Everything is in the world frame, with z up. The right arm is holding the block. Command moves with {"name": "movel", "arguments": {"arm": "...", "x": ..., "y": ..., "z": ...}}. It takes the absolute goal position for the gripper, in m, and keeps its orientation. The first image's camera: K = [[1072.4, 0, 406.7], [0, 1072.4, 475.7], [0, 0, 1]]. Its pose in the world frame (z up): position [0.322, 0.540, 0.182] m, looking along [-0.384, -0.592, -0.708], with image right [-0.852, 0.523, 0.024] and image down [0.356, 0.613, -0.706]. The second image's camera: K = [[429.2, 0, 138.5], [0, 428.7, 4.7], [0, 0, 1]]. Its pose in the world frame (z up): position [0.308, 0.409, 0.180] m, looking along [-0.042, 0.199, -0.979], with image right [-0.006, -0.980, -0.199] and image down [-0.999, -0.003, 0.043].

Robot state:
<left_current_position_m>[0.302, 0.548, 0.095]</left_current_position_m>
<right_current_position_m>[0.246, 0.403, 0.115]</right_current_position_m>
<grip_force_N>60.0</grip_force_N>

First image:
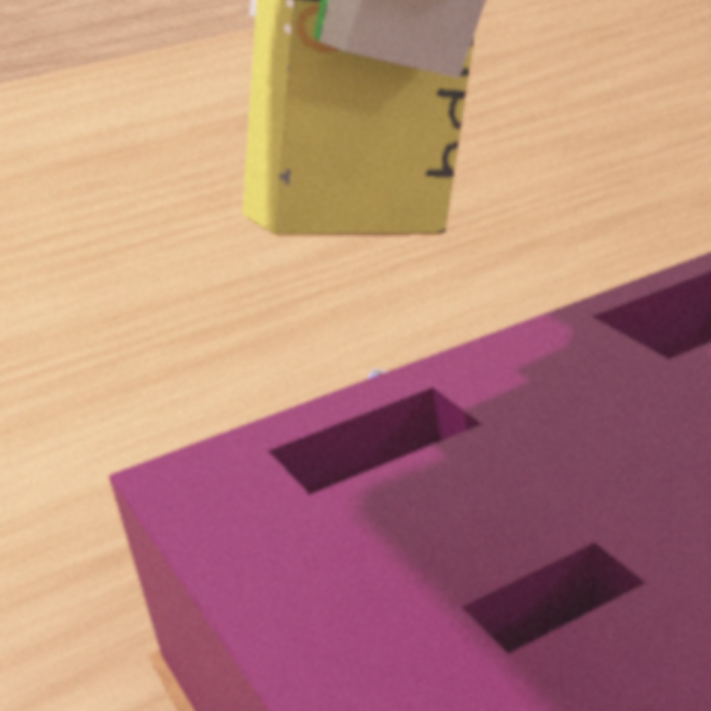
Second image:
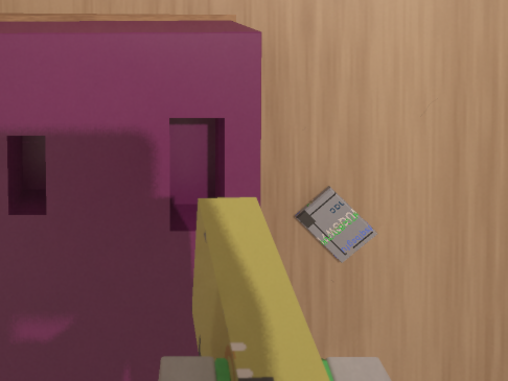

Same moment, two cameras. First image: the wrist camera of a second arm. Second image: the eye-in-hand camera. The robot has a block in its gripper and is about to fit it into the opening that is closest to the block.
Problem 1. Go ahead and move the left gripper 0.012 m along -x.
{"name": "movel", "arguments": {"arm": "left", "x": 0.290, "y": 0.548, "z": 0.095}}

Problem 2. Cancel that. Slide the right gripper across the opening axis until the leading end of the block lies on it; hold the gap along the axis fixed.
{"name": "movel", "arguments": {"arm": "right", "x": 0.245, "y": 0.403, "z": 0.115}}
